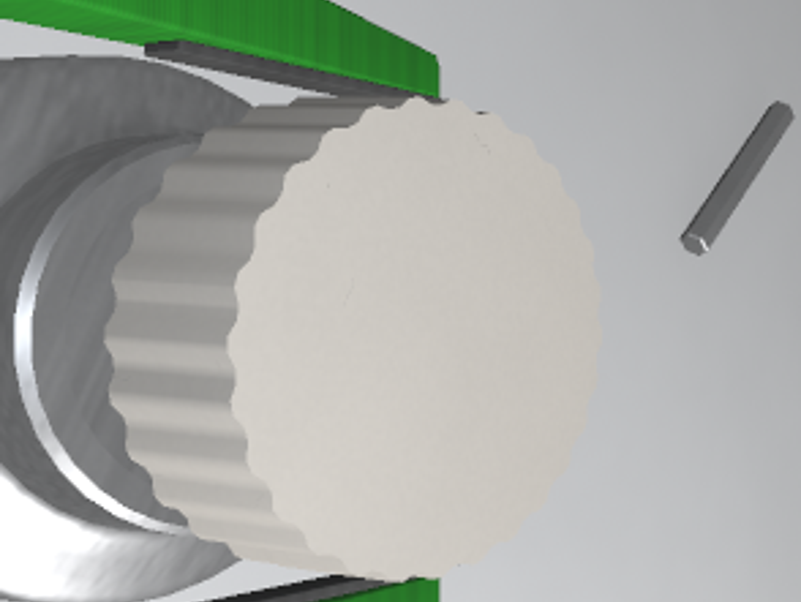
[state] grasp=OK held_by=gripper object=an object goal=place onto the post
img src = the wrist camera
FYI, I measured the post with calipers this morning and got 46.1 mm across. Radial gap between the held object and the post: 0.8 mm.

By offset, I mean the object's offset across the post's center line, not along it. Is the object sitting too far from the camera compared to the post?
No
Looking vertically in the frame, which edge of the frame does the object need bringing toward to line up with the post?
The bottom edge
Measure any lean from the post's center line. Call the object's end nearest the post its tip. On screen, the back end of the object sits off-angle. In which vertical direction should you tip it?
Up
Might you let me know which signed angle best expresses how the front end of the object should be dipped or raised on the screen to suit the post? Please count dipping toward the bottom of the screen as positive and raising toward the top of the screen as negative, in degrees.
+2°
